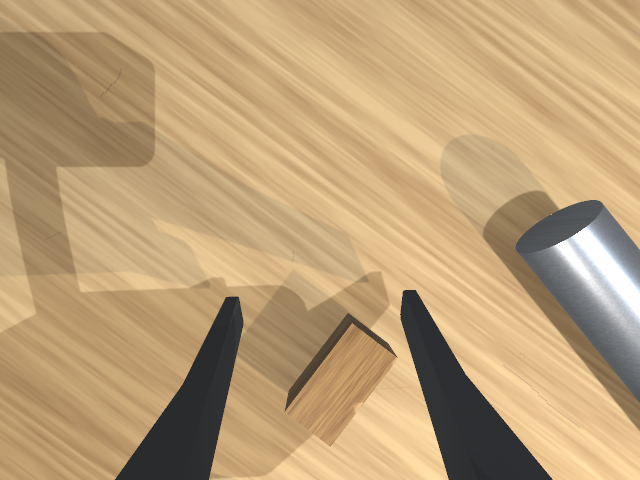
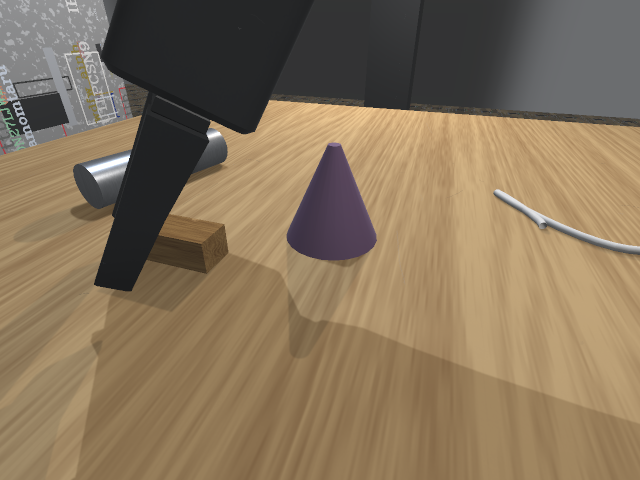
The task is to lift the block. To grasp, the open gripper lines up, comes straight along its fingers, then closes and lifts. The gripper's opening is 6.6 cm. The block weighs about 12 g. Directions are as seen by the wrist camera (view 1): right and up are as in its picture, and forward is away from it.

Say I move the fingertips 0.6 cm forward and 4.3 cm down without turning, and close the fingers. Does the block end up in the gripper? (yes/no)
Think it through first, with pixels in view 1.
Open fingertips: (243, 407) and (397, 401)
Their height above the table: 1.1 cm
Way in: clear.
The fingers overlap it by 1.4 cm from their tips.
Width at the pads: 3.2 cm
Once gripped, the pads press on it about 10° from head-on.
Weight: about 12 g
Center of mass: (339, 375)
The pads can hold that.
Answer: yes
